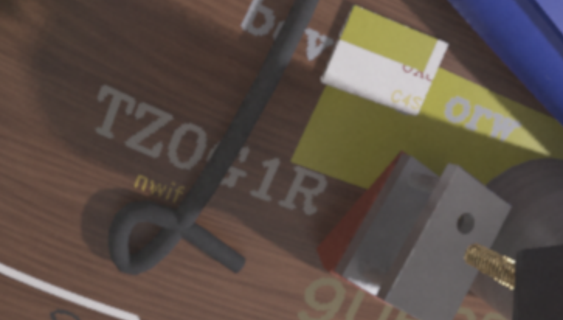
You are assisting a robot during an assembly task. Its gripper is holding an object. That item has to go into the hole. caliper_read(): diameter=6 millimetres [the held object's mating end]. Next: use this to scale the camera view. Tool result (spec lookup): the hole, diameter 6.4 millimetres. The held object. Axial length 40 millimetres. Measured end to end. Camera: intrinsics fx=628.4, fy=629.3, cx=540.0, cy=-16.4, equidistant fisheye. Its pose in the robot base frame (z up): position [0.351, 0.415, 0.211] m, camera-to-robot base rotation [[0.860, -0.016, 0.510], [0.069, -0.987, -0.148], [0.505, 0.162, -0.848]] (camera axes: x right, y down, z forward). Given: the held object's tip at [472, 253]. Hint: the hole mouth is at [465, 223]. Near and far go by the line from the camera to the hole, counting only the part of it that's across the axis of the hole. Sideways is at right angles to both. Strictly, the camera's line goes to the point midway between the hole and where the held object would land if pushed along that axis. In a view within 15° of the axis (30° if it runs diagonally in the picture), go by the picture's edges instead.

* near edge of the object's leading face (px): [464, 251]
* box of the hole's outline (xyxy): [456, 212, 474, 234]
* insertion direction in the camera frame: [-0.69, 0.10, 0.71]
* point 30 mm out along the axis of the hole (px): [540, 245]
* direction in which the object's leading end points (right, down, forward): [-0.76, -0.11, 0.64]
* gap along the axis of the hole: 18.1 mm
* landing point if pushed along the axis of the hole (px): [430, 238]

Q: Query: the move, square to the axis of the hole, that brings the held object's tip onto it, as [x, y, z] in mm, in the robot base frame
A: [11.8, 0.5, -3.1]

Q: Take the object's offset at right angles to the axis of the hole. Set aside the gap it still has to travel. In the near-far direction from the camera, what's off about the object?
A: It's too near the camera.

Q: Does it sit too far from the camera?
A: No.

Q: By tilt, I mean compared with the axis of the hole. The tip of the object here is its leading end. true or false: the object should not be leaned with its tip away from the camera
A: false

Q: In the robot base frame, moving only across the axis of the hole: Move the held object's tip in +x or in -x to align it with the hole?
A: +x

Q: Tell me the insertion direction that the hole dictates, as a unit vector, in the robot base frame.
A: [-0.24, -0.26, -0.94]

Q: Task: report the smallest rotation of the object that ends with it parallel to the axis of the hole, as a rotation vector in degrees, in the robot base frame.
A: [-12, -5, 4]

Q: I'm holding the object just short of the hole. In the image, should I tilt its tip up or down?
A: Down

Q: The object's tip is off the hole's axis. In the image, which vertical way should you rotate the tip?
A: Down
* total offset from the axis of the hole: 12.2 mm
